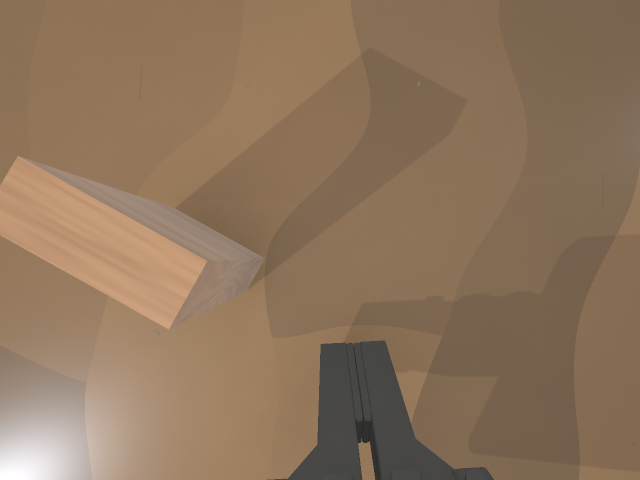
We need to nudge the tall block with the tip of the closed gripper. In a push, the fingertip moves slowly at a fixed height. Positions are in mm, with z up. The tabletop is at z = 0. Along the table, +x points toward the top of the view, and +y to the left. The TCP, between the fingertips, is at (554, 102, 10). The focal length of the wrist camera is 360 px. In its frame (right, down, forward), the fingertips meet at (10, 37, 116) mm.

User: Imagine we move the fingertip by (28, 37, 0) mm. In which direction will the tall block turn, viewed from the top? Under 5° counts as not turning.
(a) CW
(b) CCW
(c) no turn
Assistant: c

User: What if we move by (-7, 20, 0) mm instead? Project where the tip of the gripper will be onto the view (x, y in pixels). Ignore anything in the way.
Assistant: (290, 376)
